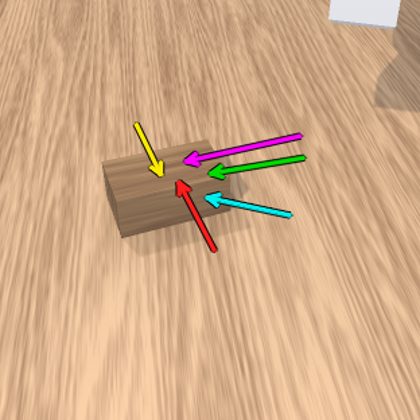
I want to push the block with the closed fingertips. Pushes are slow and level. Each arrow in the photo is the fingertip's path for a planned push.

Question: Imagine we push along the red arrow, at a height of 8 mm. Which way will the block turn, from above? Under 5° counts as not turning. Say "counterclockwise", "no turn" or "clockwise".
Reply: counterclockwise
